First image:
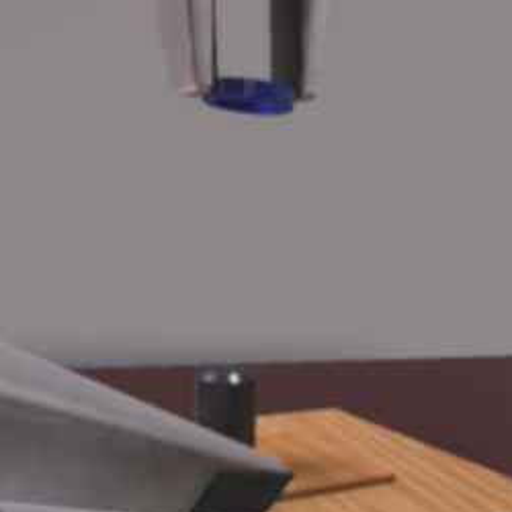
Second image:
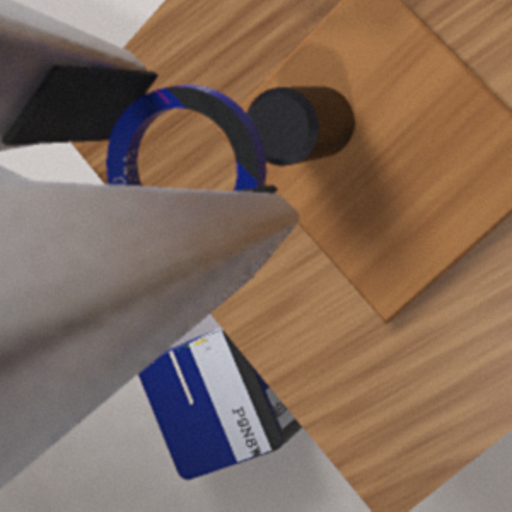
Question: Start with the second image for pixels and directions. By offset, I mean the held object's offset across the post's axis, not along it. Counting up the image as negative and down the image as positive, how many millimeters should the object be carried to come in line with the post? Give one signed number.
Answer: -4 mm

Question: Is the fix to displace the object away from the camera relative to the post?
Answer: Yes

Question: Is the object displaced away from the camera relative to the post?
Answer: No

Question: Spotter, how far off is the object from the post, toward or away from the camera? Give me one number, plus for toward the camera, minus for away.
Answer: +11 mm

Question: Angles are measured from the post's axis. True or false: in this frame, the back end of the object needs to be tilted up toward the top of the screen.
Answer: True

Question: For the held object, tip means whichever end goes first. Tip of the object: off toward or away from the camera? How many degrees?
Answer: Away, 3°

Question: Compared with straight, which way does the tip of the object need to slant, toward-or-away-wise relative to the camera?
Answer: Toward the camera

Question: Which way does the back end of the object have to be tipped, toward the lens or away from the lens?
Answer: Away from the lens
